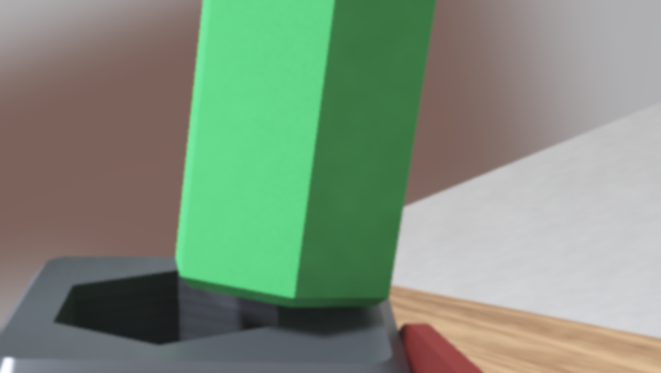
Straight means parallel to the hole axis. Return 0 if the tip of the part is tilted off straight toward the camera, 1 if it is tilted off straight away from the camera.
0
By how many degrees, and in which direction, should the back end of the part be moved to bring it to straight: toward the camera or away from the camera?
7.5°, toward the camera
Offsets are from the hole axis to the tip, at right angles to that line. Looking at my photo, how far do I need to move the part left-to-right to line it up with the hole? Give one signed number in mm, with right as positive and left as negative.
-12.5 mm
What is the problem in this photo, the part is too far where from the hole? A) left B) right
B
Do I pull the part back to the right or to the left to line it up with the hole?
left
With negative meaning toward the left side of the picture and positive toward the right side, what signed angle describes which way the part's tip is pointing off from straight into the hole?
-6.7°
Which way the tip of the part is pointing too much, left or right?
It points too much to the left.
